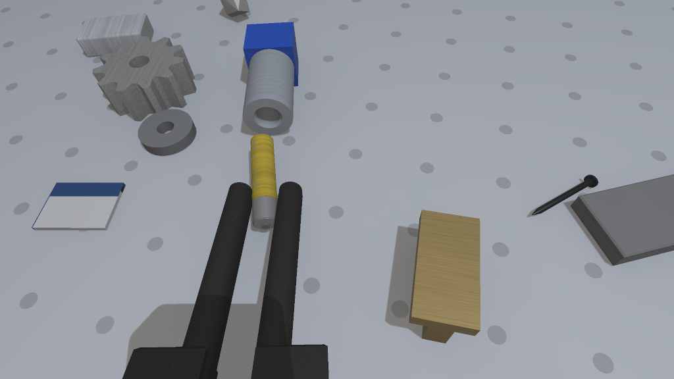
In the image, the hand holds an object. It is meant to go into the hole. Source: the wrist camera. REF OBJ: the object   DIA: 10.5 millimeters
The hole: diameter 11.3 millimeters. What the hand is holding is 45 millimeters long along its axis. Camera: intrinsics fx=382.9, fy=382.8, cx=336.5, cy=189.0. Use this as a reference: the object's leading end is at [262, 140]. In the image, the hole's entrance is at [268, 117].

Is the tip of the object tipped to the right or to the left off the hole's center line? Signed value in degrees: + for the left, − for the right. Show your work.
Tip at [262, 140]
30 mm back along its center line: [264, 194]
If it were straight, that would be at [257, 193]
The difference has a component of 7.3 px to the right
At about 2.41 px/mm, that's 7.3 / 2.41 = 3.0 mm
Its tail end leans asin(3.0 / 30) = 6° that way, so its tip points to the left
Answer: 6
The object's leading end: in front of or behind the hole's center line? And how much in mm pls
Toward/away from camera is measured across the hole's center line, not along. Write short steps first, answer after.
Tip at [262, 140], hole at [268, 117]
Gap along the axis ≈ 12.0 mm
Pushed straight in, it lands at [263, 122]
Its miss has a component of 5.0 px away from the viewer
Scale that way ≈ 1.5 px/mm
Offset = 5.0 / 1.5 = 3.3 mm
Answer: Behind, 3.3 mm
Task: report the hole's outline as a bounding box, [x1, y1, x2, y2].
[256, 109, 279, 126]
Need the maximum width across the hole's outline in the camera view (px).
24 px
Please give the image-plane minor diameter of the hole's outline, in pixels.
17 px
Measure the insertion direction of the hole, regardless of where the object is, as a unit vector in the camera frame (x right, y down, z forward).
[-0.05, -0.81, 0.58]
